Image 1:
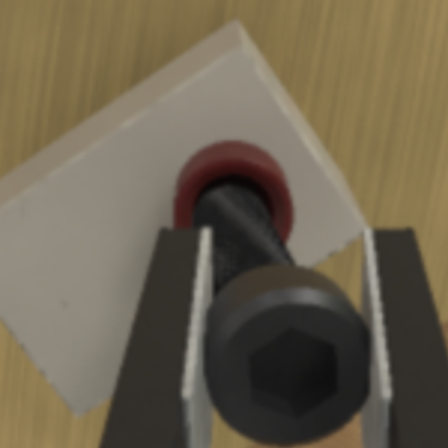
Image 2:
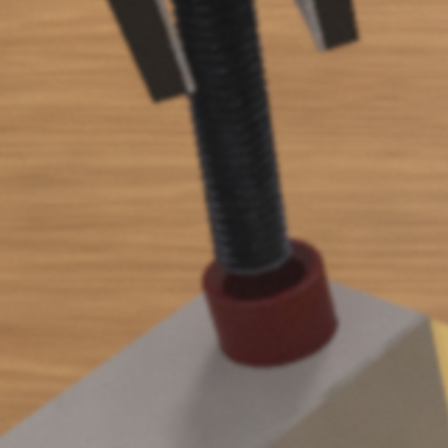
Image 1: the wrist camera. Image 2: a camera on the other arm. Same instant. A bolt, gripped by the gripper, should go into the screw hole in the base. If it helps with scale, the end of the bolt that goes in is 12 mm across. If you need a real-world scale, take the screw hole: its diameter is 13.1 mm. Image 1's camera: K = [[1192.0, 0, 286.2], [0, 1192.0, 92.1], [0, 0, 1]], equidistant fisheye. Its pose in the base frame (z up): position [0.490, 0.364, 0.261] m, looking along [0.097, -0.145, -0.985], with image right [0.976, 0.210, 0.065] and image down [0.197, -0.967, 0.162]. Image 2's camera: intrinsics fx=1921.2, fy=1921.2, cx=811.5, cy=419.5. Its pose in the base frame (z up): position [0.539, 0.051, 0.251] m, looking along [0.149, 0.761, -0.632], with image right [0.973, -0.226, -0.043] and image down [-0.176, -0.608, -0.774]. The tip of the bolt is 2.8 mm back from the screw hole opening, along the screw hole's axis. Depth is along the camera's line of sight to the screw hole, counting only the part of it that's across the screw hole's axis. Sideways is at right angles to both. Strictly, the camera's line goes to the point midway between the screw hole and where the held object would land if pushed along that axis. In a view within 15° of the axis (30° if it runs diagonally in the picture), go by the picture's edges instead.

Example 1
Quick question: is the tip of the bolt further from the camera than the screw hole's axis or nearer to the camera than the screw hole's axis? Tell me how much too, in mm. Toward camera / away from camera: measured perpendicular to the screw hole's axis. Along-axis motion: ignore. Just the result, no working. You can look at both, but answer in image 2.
0.2 mm nearer
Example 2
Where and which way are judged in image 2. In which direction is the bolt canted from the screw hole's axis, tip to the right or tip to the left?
Left
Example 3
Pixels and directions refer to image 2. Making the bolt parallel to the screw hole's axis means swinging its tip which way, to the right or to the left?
Right
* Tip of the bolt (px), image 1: (228, 222)
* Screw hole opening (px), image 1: (233, 216)
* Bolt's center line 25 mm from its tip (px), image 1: (249, 271)
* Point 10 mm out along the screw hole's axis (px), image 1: (234, 234)
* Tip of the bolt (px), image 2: (253, 256)
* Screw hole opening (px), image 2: (261, 269)
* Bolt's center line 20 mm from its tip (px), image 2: (235, 144)
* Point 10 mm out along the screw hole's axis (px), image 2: (247, 216)
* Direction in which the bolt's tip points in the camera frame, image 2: [-0.04, 0.80, 0.60]
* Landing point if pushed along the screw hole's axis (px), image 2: (257, 271)
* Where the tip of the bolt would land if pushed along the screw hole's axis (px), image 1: (228, 217)
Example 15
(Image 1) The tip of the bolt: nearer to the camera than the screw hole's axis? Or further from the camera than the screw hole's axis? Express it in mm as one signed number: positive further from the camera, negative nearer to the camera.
+0.1
